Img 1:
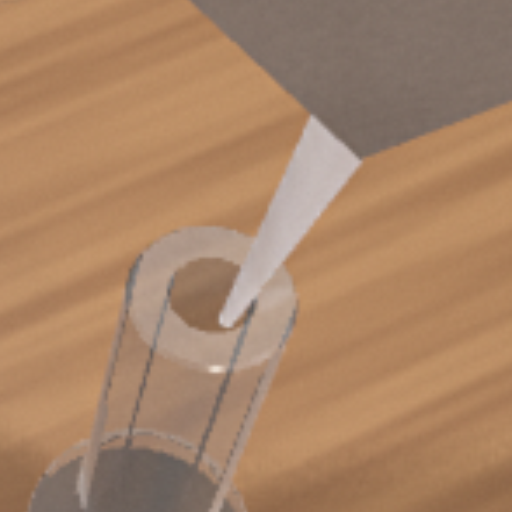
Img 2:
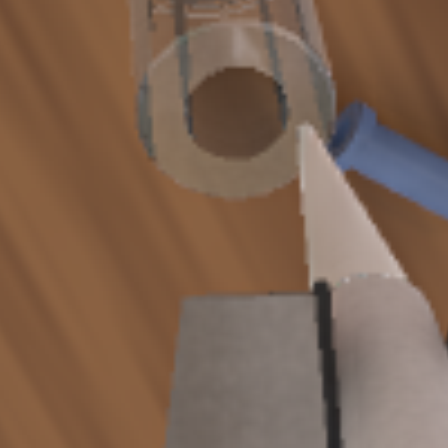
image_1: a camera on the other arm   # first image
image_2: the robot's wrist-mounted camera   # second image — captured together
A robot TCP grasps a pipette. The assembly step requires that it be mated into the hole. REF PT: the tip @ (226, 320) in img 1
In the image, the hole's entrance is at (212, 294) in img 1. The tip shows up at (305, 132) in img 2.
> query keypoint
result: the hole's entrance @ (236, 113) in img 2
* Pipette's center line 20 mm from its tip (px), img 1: (325, 158)
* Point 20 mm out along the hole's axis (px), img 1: (264, 131)
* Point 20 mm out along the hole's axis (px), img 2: (258, 258)
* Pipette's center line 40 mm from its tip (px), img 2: (388, 378)
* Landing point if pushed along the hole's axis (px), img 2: (300, 112)
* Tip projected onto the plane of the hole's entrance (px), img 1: (219, 342)
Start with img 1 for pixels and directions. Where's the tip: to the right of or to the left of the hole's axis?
Right
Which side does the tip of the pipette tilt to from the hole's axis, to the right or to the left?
Left
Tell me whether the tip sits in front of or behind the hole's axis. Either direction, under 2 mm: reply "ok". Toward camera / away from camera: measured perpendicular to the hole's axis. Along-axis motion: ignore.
In front
